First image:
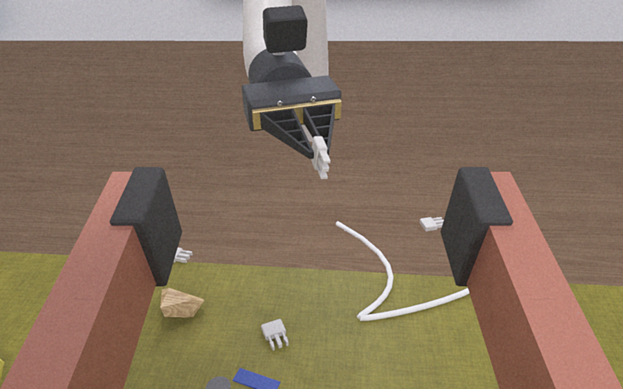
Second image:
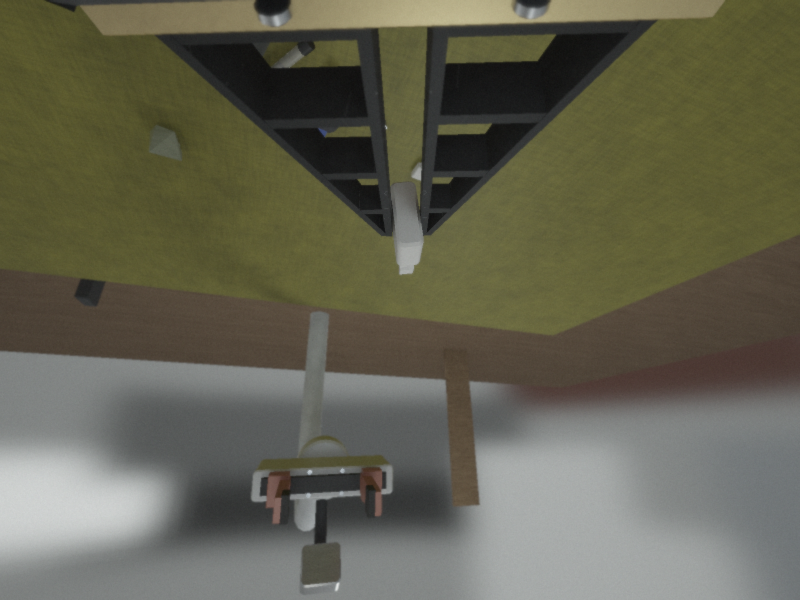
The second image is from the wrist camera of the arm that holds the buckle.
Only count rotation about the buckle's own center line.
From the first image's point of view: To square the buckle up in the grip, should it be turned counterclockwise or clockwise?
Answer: Counterclockwise
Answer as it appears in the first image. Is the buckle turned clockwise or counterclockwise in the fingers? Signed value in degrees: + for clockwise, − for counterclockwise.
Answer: 6
